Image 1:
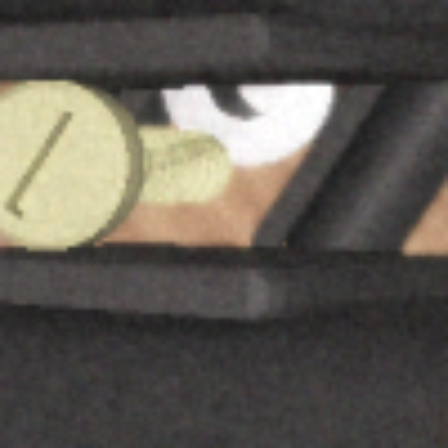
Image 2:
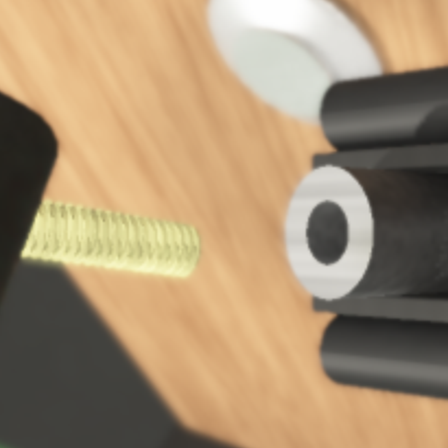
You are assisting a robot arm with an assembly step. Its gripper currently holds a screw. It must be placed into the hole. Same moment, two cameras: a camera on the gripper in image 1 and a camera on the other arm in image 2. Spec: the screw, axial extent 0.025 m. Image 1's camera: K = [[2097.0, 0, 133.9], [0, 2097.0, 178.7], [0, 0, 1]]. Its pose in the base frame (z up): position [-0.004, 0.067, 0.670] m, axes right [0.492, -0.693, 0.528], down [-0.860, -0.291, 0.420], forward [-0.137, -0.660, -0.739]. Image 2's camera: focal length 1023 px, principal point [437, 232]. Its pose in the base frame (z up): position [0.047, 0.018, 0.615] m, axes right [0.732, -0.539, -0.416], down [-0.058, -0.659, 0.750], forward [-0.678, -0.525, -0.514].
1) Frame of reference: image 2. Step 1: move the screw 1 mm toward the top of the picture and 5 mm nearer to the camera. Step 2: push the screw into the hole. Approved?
Not yet. Swing the screw's back end 8.1° toward the bottom of the picture, pivoting on its tip. Then make that move, and guide it straight in.
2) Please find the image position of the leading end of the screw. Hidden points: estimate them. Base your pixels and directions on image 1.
[199, 166]
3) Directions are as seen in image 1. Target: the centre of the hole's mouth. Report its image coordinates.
[246, 79]
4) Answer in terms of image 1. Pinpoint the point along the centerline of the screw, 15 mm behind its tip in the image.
[115, 165]
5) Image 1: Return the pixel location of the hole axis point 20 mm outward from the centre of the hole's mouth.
[199, 83]
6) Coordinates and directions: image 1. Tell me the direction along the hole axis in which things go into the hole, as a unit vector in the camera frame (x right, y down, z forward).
[0.17, -0.06, 0.98]
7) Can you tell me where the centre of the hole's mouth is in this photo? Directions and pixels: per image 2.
[327, 232]
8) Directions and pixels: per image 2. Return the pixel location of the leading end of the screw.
[187, 250]
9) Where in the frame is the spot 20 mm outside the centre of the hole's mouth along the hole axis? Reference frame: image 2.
[83, 232]
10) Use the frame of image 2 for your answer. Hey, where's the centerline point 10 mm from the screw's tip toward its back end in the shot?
[56, 231]
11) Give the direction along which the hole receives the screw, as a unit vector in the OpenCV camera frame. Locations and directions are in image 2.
[0.68, 0.00, 0.73]
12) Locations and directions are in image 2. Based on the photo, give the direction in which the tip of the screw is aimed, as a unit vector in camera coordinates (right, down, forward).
[0.69, 0.14, 0.71]
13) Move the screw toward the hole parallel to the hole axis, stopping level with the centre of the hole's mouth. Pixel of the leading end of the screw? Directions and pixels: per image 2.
[287, 249]
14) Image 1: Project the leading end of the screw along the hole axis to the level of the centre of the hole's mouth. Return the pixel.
[221, 158]
